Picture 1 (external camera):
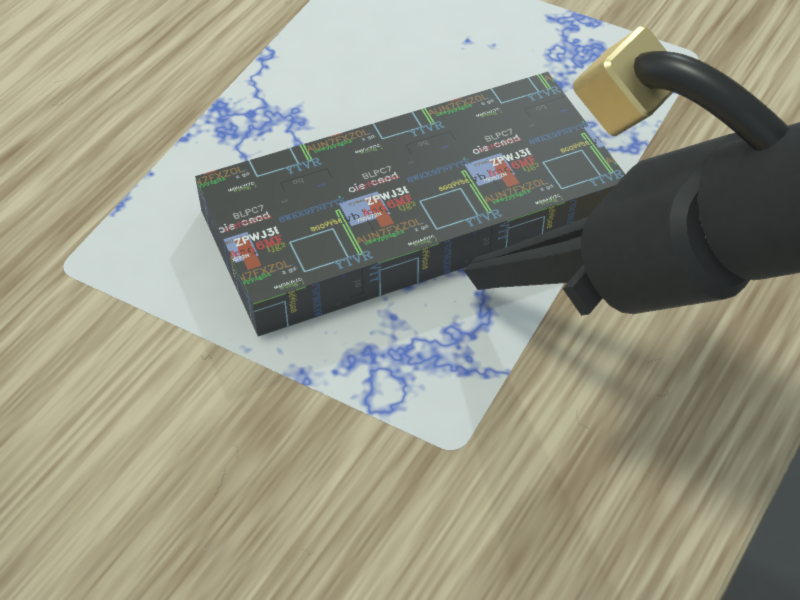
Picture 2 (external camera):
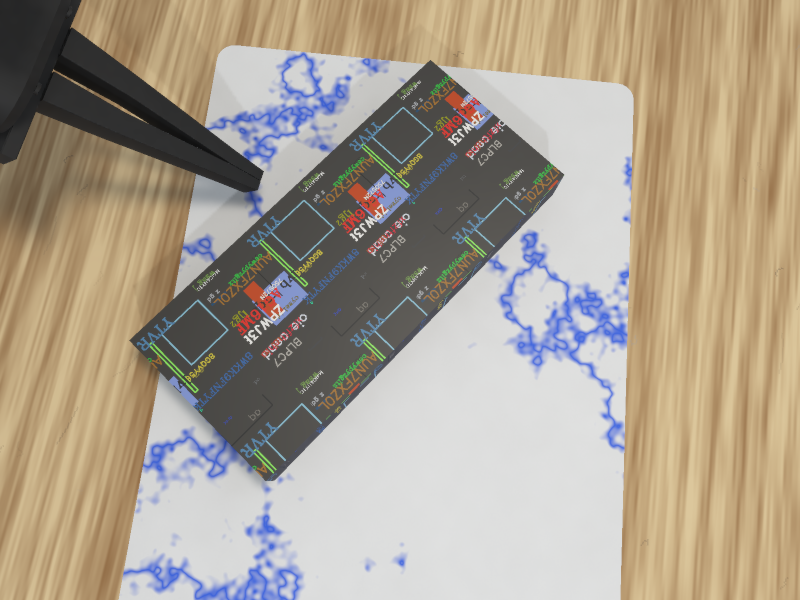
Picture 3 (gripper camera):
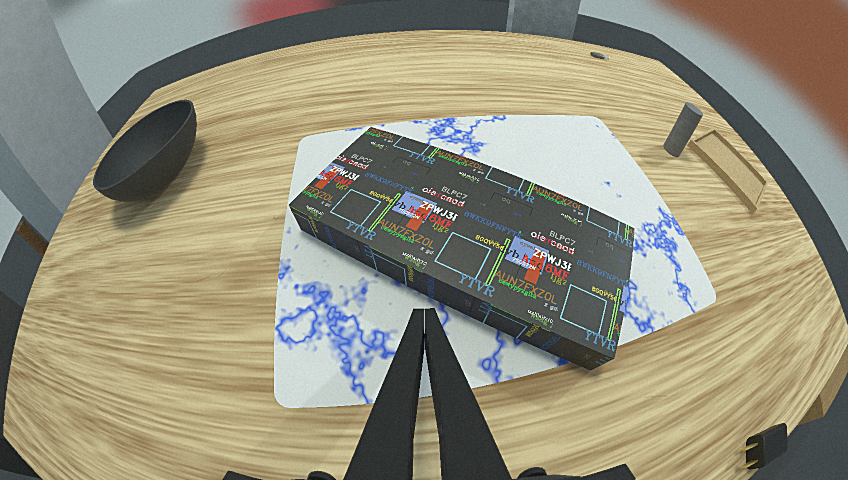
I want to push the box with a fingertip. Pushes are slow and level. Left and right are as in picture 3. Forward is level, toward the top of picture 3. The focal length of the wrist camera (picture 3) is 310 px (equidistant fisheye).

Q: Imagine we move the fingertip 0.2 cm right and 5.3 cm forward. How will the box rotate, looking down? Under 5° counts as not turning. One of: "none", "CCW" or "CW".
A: CW

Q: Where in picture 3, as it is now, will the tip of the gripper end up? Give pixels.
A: [427, 232]

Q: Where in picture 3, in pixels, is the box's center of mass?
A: [467, 227]
